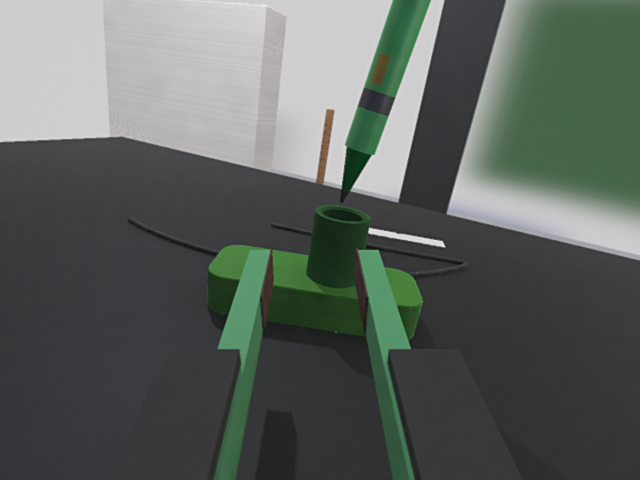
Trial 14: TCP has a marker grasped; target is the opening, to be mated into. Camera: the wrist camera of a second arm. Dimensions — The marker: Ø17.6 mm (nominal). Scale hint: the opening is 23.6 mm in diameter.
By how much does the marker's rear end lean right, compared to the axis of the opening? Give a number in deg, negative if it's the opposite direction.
9
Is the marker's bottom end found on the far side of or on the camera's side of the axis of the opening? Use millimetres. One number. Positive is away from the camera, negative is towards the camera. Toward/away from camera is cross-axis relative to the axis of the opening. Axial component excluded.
7.3
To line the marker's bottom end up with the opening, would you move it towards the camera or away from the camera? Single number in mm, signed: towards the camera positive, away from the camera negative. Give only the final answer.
7.3
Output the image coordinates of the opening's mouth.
(343, 213)
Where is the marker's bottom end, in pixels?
(341, 202)
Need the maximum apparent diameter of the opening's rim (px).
41 px
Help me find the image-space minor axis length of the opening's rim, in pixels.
12 px
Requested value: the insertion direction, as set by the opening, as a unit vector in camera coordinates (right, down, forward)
[-0.14, 0.92, 0.36]
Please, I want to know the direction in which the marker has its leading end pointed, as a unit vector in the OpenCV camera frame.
[-0.30, 0.88, 0.36]
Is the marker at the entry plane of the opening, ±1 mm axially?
no
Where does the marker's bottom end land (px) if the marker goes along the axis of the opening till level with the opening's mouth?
(340, 209)
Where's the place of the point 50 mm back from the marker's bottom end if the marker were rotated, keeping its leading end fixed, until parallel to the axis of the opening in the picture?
(356, 112)
